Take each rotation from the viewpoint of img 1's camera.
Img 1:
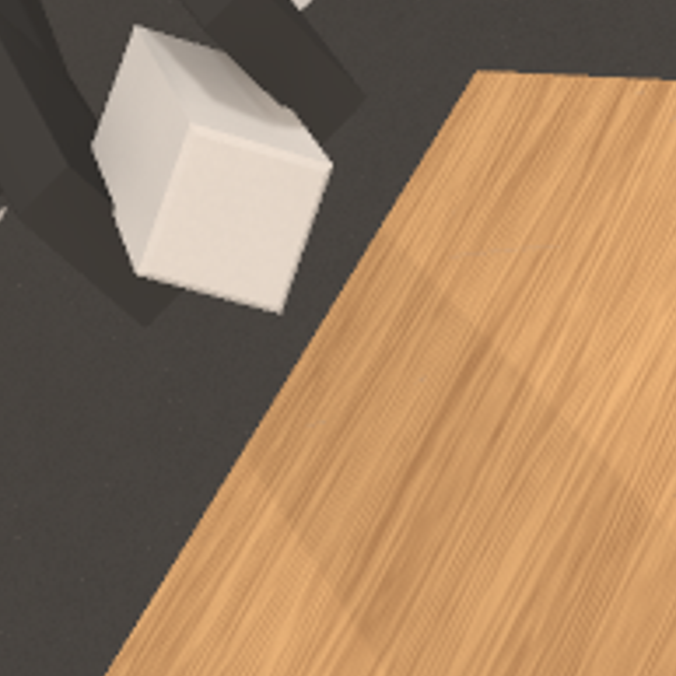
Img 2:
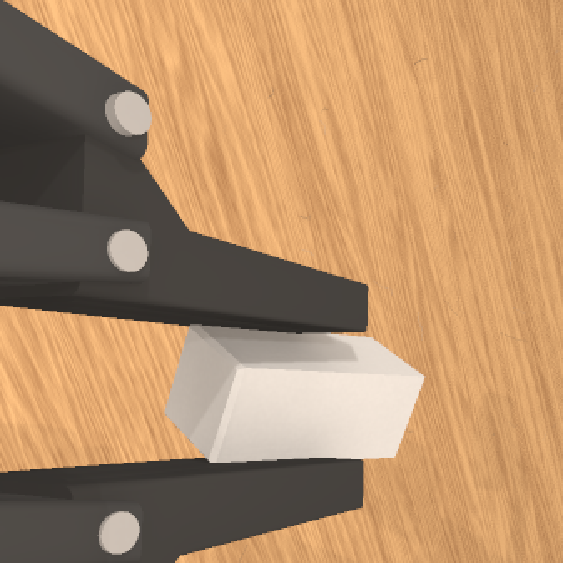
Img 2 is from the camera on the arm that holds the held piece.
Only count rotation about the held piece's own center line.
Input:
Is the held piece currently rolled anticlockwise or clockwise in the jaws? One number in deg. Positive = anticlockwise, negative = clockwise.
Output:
27
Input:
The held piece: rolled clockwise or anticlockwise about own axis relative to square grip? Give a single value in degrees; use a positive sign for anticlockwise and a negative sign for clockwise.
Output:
27
